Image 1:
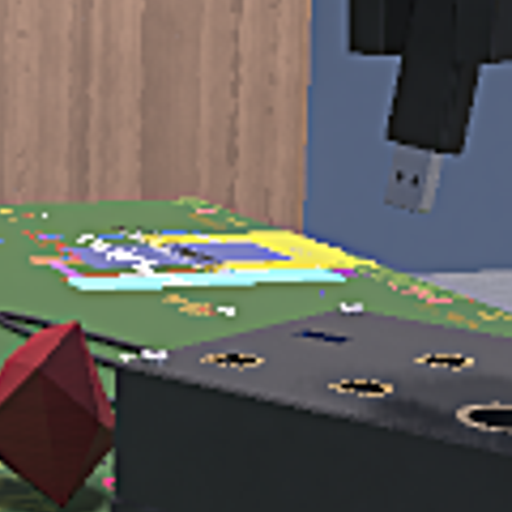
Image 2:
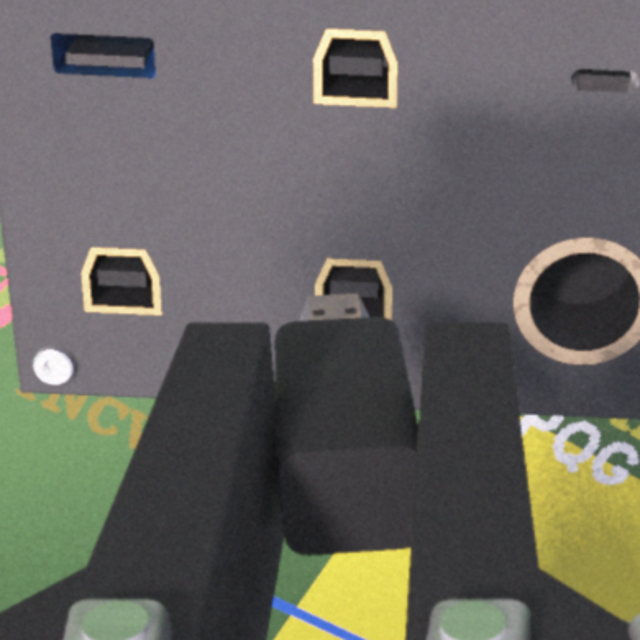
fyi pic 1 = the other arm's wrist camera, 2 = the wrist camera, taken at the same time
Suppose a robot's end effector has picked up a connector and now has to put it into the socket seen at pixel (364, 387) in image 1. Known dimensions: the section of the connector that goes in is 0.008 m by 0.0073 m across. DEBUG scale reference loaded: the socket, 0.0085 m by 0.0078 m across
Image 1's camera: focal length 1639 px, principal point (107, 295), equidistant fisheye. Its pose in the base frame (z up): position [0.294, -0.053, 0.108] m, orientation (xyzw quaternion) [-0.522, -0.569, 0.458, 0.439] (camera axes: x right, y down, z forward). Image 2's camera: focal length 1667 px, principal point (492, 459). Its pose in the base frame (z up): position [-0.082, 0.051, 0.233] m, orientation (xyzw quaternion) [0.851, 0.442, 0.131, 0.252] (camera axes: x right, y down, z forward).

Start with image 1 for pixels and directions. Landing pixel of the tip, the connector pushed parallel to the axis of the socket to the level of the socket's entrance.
(400, 376)
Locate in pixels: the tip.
(409, 208)
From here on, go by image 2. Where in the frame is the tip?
(334, 324)
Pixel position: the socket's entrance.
(353, 292)
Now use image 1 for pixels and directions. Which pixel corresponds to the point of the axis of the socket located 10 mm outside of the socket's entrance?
(367, 336)
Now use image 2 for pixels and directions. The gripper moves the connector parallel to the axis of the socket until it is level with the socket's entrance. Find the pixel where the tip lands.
(354, 203)
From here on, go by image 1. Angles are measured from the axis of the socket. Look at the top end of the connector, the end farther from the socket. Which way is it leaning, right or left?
Right
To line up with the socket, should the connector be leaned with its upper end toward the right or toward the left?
Its upper end should be leaned toward the left.
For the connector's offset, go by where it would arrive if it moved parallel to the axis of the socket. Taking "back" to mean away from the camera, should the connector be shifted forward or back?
forward
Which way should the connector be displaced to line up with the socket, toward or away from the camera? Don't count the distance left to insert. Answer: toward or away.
toward
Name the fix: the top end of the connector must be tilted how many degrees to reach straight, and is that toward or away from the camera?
3 degrees toward the camera
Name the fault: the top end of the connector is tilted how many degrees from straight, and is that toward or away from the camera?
3 degrees away from the camera
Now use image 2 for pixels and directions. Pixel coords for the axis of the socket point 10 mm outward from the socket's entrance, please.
(348, 327)
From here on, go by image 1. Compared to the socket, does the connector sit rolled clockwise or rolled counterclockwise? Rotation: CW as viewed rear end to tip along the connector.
counterclockwise
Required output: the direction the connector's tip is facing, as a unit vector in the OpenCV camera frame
[-0.19, 0.97, 0.17]
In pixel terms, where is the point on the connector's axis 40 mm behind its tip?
(453, 4)
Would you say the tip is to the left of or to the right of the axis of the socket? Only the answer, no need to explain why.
right
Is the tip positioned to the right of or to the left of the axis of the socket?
right
